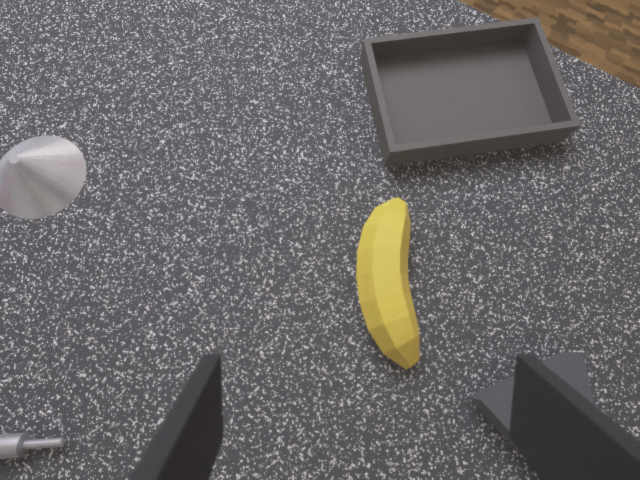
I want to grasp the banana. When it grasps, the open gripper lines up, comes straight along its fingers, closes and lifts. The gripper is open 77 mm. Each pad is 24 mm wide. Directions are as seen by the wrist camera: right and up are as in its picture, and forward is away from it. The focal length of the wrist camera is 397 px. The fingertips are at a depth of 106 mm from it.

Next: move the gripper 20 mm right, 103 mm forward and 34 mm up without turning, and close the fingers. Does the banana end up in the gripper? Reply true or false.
true
